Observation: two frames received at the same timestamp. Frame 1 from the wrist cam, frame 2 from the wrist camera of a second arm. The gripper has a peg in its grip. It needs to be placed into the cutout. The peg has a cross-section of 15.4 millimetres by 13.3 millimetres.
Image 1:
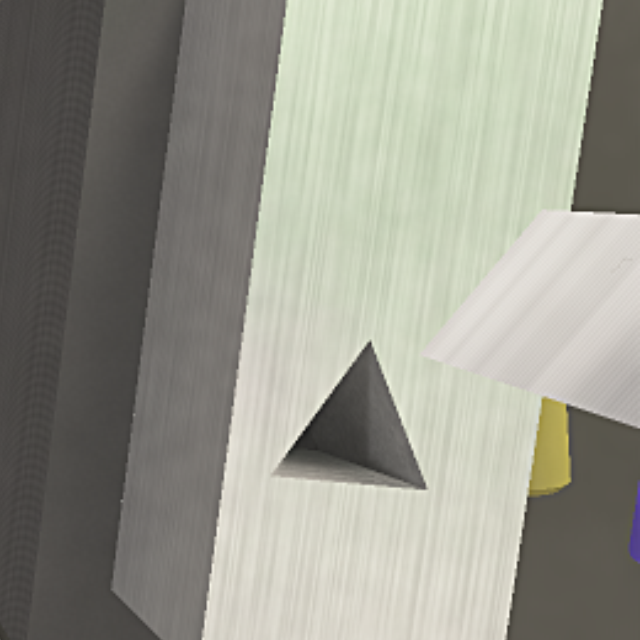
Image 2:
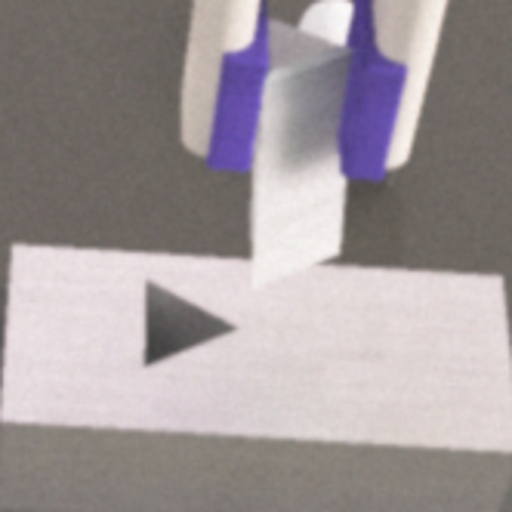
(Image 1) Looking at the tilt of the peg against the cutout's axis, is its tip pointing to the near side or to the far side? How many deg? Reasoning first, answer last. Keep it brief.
If it were straight, the peg would be seen about 39° from end-on
It's seen about 33° from end-on
Its back end leans 39 - 33 = 6° to the near side, so its tip points to the far side
Final answer: 6 deg to the far side

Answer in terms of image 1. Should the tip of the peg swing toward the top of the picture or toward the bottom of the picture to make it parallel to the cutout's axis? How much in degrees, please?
6 deg down

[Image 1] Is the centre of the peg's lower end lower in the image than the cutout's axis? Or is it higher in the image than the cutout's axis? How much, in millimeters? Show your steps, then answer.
Tip at (512, 312), cutout at (356, 435)
Gap along the axis ≈ 19.1 mm
Pushed straight in, it lands at (375, 301)
Its miss has a component of 135.8 px toward the top of the picture
Scale that way ≈ 9.47 px/mm
Offset = 135.8 / 9.47 = 14.3 mm
Final answer: 14.3 mm higher

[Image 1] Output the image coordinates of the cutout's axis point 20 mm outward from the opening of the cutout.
(495, 479)

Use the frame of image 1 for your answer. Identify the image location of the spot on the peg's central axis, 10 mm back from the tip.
(595, 330)

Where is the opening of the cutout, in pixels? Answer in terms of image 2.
(176, 324)

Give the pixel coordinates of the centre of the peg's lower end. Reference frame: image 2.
(281, 257)

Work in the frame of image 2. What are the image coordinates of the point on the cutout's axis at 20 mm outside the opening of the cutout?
(188, 248)

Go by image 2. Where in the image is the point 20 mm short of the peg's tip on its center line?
(286, 163)

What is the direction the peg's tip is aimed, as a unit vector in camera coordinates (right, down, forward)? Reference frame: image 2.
[0.00, 0.73, 0.69]

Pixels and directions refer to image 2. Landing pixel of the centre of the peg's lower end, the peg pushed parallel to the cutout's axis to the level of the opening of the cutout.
(265, 330)
